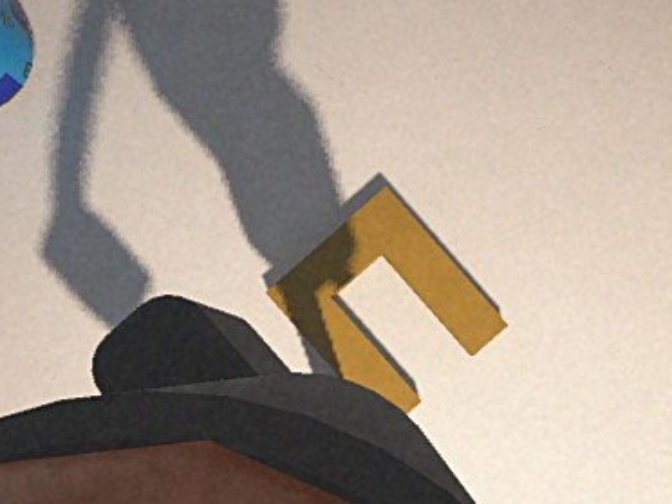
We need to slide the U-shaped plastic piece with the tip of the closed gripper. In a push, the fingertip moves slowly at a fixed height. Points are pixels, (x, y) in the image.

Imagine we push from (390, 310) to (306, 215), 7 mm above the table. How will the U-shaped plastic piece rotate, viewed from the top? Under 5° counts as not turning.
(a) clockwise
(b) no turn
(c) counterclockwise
b
